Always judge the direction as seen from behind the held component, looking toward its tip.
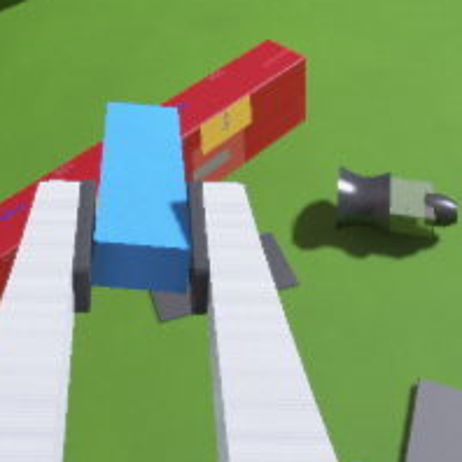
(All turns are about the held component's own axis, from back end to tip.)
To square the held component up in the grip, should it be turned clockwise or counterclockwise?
Counterclockwise
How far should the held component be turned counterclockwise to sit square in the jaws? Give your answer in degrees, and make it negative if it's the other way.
4.7
